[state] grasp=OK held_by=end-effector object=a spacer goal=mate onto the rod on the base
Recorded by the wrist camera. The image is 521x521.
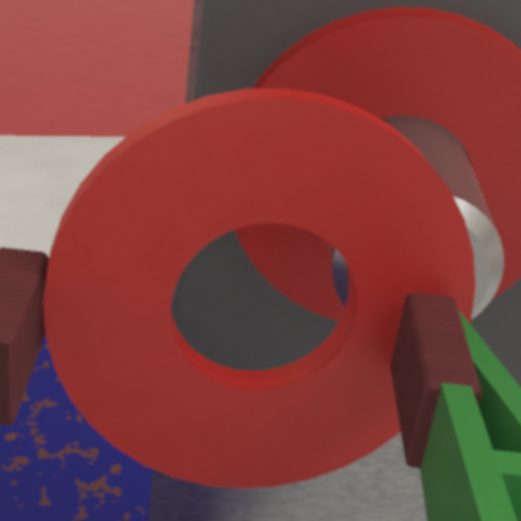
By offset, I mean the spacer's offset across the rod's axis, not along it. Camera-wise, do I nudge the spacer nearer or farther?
farther
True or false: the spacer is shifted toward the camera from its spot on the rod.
True
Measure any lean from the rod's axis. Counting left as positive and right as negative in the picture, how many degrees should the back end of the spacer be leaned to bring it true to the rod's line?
9.1°
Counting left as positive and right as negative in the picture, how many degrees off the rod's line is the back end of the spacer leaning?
-9.1°
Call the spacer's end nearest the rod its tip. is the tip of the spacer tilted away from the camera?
yes
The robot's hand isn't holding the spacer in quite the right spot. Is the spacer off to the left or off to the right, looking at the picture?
It's off to the left.
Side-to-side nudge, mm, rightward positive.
19 mm
